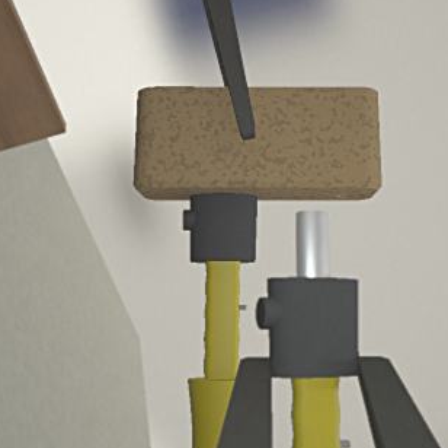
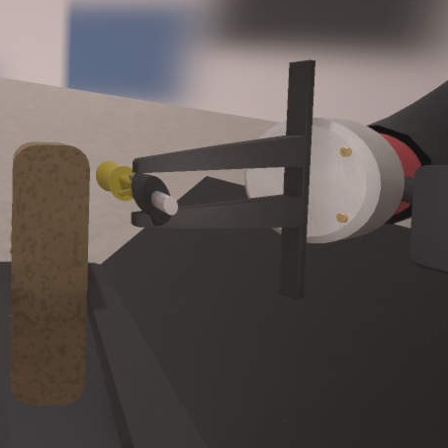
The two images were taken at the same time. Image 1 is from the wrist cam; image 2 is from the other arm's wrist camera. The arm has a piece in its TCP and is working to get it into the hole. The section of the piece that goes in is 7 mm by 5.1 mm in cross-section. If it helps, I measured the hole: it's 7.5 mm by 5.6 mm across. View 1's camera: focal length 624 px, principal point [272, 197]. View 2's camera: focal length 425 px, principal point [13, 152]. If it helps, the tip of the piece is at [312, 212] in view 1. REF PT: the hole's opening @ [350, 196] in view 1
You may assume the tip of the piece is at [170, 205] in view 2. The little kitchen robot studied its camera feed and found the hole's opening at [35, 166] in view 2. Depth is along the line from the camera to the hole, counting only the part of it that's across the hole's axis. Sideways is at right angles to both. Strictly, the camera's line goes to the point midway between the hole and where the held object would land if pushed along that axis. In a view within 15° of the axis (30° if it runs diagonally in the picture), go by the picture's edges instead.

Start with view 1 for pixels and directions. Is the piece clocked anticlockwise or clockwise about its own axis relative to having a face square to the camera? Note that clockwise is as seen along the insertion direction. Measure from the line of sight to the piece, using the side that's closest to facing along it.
Clockwise
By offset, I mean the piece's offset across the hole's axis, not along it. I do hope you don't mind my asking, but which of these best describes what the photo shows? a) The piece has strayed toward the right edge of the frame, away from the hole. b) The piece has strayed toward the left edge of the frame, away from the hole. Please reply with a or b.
b
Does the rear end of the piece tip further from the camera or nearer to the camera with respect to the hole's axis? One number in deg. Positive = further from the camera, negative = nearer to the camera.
0
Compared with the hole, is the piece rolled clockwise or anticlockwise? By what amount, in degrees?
Clockwise, 19°
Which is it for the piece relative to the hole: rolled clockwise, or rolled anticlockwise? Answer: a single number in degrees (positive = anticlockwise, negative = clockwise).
-19
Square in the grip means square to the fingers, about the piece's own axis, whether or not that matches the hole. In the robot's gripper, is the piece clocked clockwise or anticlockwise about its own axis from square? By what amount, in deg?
Clockwise, 19°
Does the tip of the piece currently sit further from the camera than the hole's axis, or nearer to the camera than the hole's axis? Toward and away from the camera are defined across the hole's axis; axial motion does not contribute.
Nearer
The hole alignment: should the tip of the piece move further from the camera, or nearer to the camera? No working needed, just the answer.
Further
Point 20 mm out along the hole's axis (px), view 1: [352, 267]
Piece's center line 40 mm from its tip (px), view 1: [316, 422]
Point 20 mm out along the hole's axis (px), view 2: [32, 161]
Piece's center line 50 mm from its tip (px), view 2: [131, 186]
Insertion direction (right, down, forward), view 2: [0.00, 0.05, -1.00]
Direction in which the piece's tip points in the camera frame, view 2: [0.00, 0.05, -1.00]
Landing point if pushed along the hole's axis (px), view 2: [186, 213]
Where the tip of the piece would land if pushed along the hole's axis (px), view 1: [311, 145]
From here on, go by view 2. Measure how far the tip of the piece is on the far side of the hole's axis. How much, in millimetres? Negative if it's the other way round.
+49.4
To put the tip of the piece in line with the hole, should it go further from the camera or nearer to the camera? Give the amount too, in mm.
Nearer, 49.4 mm
